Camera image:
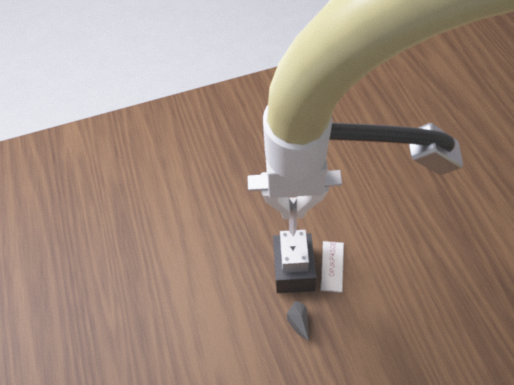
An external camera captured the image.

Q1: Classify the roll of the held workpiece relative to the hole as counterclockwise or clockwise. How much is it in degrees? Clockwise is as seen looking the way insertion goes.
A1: Can't tell exactly from this view: somewhere between 19° clockwise and 18° counterclockwise. I'd look again from closer, or from another side.
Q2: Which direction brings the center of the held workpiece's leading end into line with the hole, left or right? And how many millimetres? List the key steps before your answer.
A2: Lower end at (293, 233), hole at (292, 247)
Gap along the axis ≈ 35.3 mm
Pushed straight in, it lands at (292, 247)
Its miss has a component of 0.0 px left
Scale that way ≈ 0.82 px/mm
Offset = 0.0 / 0.82 = 0.0 mm
Answer: 0.0 mm
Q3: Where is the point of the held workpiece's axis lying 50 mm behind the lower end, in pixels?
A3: (293, 210)
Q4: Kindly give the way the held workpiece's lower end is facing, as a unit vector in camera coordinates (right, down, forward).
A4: [0.05, 0.55, 0.83]
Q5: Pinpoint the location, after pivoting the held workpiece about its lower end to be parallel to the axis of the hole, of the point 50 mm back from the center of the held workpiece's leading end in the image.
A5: (293, 210)
